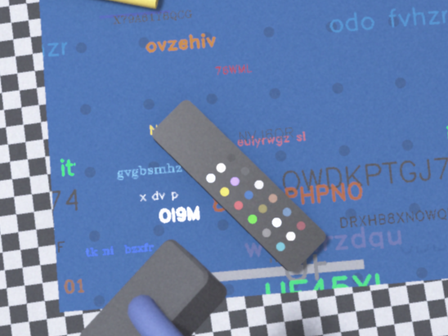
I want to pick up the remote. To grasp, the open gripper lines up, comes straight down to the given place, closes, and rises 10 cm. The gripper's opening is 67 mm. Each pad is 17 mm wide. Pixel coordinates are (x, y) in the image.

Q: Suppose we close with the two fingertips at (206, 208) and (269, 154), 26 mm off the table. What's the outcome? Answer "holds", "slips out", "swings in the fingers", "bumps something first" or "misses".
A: misses
